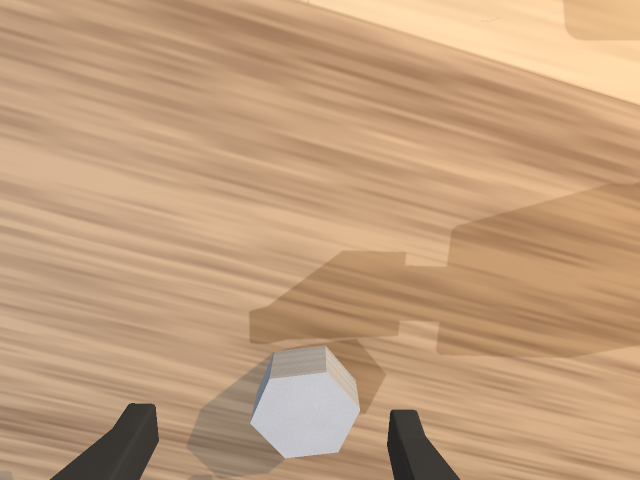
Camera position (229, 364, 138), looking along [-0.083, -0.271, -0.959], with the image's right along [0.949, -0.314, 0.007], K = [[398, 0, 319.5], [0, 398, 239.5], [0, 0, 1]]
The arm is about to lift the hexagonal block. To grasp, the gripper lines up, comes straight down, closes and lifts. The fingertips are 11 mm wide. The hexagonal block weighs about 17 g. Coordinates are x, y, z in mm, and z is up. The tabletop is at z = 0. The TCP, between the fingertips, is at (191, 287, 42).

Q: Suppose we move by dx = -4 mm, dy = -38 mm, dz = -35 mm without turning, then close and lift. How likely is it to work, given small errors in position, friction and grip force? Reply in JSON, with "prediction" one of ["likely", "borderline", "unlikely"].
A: {"prediction": "borderline"}

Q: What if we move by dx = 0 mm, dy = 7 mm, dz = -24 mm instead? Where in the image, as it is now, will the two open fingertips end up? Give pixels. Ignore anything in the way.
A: (175, 354) and (370, 359)

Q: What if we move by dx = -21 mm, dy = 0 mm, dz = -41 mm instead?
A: (149, 360) and (319, 365)
